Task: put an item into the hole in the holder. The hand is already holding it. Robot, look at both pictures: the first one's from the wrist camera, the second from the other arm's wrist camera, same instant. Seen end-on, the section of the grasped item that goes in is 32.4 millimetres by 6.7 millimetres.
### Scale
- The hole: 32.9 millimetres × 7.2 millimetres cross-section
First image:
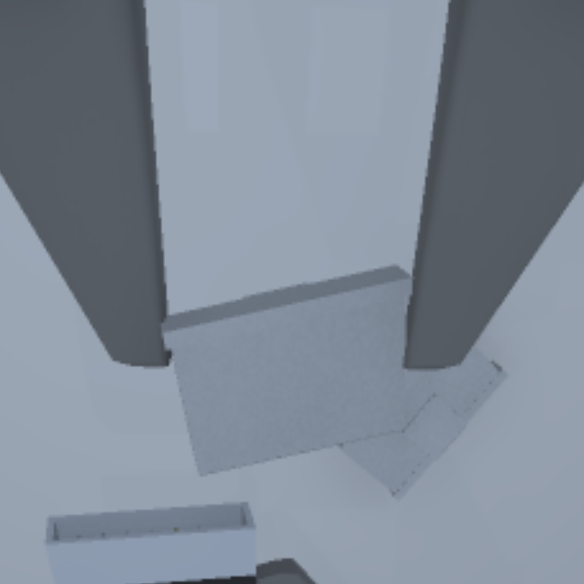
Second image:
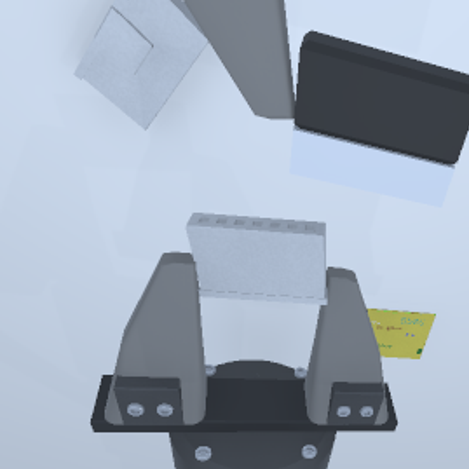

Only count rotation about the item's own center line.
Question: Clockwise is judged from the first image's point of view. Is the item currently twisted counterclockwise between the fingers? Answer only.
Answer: yes
